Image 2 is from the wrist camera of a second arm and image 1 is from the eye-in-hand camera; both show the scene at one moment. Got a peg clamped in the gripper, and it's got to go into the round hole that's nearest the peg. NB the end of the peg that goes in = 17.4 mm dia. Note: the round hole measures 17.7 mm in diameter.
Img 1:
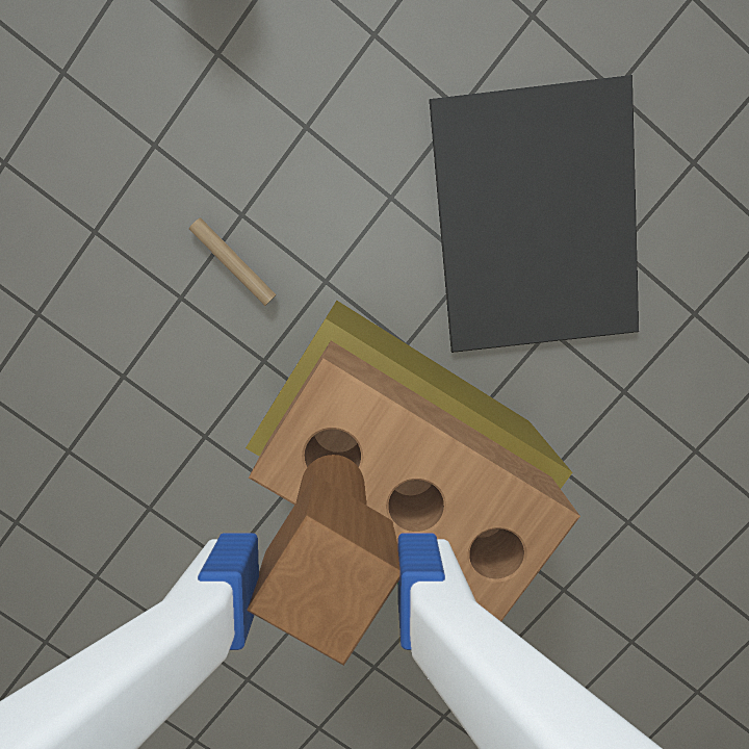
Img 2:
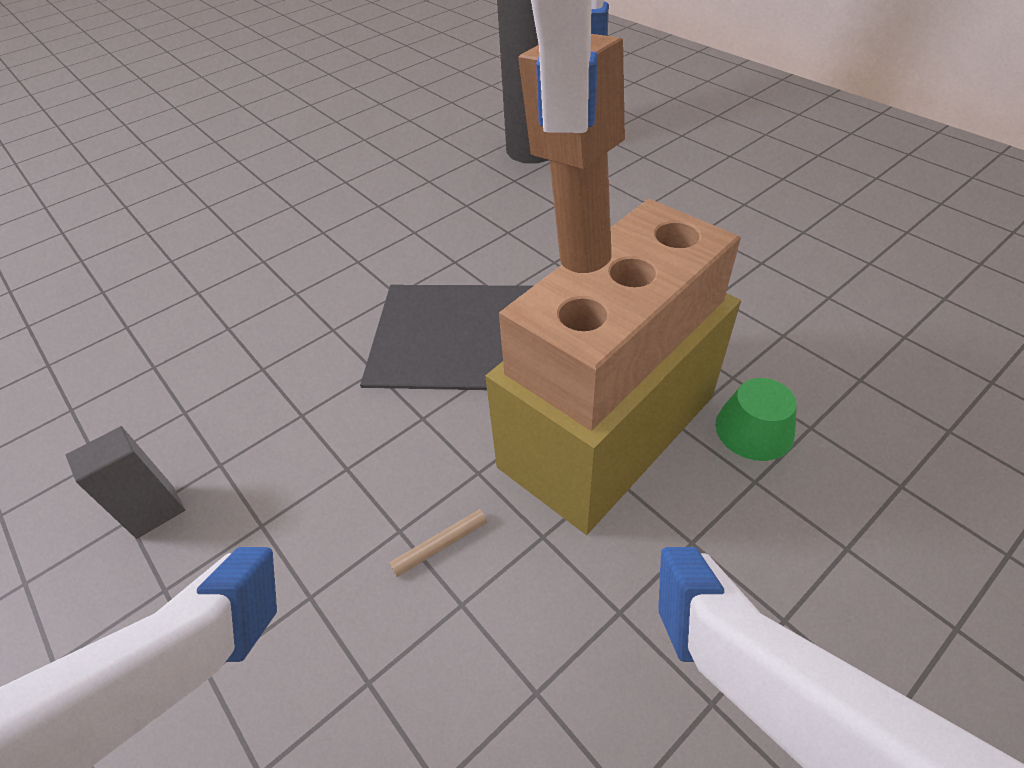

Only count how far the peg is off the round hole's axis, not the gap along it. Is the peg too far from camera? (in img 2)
Yes
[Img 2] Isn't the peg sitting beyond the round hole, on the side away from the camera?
Yes
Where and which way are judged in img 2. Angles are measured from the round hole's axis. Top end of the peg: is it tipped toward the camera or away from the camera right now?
away
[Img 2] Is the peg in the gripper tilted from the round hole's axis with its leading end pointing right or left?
right
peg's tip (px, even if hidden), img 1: (333, 484)
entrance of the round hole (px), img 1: (332, 457)
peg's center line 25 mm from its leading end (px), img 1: (330, 513)
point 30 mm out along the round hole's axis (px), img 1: (325, 494)
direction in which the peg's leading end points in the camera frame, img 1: [-0.04, -0.11, 0.99]
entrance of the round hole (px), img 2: (583, 313)
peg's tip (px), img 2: (585, 259)
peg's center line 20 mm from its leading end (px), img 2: (582, 207)
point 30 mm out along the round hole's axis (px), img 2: (586, 245)
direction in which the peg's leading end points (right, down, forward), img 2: [0.14, 0.69, 0.71]
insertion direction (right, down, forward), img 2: [0.05, 0.65, 0.76]
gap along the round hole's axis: 22.9 mm
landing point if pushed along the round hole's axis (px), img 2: (583, 310)
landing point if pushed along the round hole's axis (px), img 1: (337, 457)
